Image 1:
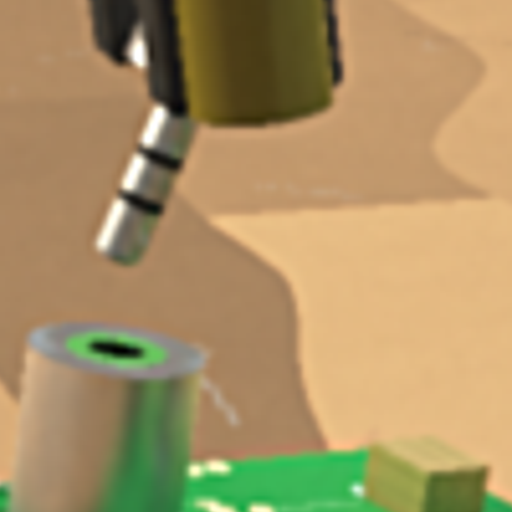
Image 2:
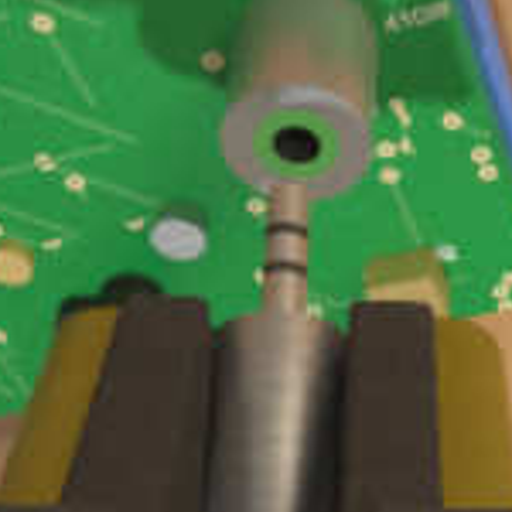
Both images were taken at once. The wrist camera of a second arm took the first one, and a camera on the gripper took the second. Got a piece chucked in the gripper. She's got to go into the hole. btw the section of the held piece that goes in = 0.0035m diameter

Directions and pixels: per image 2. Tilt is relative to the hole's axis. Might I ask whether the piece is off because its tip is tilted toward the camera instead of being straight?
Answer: Yes

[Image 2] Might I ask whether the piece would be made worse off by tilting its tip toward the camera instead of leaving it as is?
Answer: Yes

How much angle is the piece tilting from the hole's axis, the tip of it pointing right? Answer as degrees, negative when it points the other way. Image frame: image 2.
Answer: -3

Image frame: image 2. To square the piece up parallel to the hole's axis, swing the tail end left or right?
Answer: Left
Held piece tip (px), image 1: (116, 259)
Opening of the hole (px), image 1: (116, 349)
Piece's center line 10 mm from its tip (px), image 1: (171, 133)
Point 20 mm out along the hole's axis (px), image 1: (152, 83)
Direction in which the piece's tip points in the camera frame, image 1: [-0.40, 0.89, 0.21]
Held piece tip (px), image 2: (289, 189)
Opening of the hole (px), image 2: (296, 145)
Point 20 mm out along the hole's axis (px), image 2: (277, 311)
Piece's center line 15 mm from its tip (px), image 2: (281, 352)
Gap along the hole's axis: 7 mm
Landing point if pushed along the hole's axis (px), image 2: (295, 136)
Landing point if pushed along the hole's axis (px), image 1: (104, 349)
